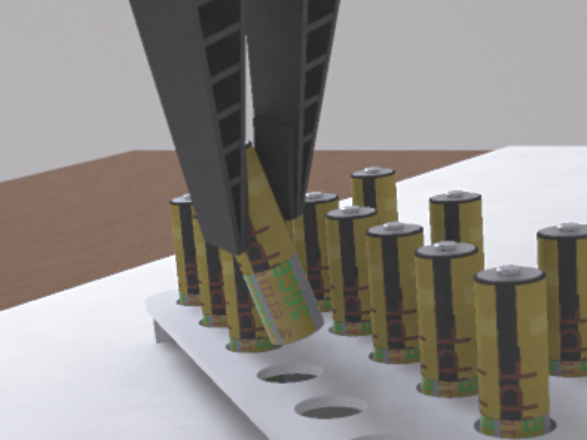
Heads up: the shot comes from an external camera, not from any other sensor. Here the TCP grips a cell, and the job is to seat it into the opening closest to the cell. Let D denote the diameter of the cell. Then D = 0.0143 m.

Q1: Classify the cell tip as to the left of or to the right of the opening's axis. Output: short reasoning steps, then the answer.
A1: Tip at [298, 332], opening at [289, 372]
Gap along the axis ≈ 11.4 mm
Pushed straight in, it lands at [301, 375]
Its miss has a component of 11.7 px right
Scale that way ≈ 3.96 px/mm
Offset = 11.7 / 3.96 = 3.0 mm
Final answer: Right
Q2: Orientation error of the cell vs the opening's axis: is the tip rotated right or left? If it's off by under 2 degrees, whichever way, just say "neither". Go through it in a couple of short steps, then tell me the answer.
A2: Tip at [298, 332]
30 mm back along its center line: [254, 225]
If it were straight, that would be at [289, 216]
The difference has a component of 35.6 px left
At about 4.1 px/mm, that's 35.6 / 4.1 = 8.7 mm
Its rear end leans asin(8.7 / 30) = 17° that way, so its tip points right
Final answer: Right
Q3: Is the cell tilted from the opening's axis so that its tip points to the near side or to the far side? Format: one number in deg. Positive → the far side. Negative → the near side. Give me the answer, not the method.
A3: 3
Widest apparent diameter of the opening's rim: 66 px
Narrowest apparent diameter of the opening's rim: 19 px
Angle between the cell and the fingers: 27 degrees
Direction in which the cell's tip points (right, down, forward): [0.41, 0.89, 0.23]
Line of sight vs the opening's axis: 73 degrees
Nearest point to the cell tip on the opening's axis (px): [286, 330]
